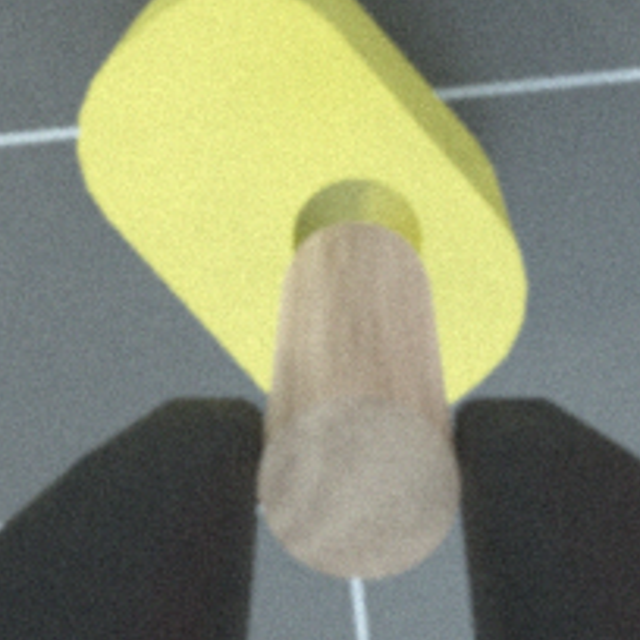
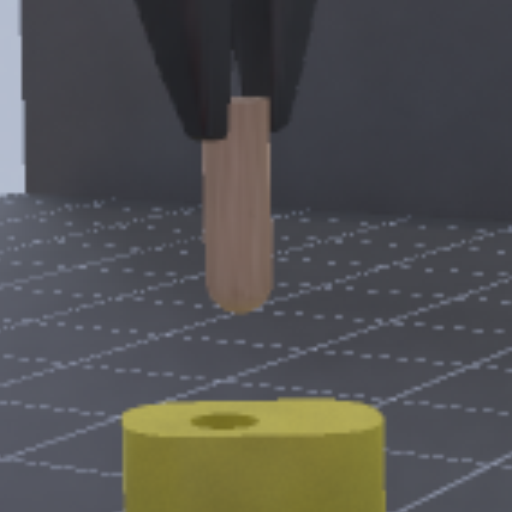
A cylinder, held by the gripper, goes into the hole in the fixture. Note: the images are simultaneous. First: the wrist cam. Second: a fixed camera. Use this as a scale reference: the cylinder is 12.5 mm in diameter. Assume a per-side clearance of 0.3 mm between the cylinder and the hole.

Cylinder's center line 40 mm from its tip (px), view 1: [358, 486]
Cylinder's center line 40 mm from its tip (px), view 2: [234, 100]
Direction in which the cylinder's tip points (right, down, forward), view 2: [0.03, 1.00, 0.03]
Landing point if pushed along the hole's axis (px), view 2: [242, 423]

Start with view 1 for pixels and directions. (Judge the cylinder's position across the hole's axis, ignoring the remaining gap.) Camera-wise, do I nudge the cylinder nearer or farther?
farther
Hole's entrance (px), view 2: [224, 421]
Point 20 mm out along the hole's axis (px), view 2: [221, 316]
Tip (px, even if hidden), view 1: [355, 272]
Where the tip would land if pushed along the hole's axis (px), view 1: [354, 201]
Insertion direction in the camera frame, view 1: [0.07, -0.23, 0.97]
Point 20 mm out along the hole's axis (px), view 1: [358, 312]
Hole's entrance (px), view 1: [357, 241]
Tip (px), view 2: [239, 312]

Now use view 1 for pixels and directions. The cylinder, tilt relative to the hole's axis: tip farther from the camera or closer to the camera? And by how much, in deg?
0°

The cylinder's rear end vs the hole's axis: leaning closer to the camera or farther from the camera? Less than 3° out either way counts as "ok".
ok

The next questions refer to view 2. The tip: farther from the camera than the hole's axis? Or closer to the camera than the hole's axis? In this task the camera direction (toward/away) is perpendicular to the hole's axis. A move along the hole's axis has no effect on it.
Closer
